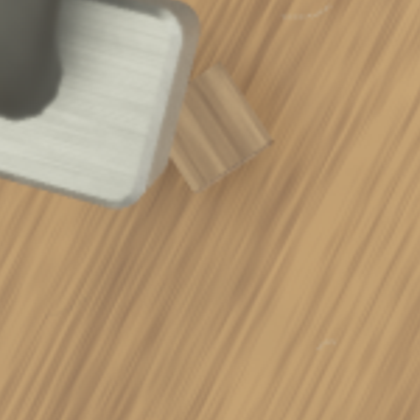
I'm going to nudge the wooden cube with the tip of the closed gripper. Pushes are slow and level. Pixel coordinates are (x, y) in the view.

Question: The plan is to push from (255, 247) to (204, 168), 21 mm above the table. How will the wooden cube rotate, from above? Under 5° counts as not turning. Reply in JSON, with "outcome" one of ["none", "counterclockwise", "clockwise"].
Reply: {"outcome": "clockwise"}
